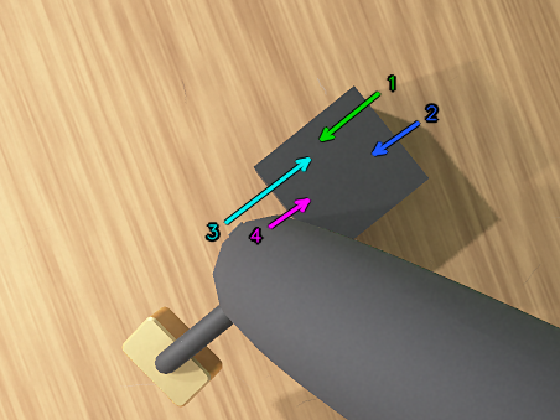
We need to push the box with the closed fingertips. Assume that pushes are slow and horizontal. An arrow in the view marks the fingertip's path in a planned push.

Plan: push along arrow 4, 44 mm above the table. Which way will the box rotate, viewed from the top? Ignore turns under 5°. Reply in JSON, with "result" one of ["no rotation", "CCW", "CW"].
{"result": "no rotation"}
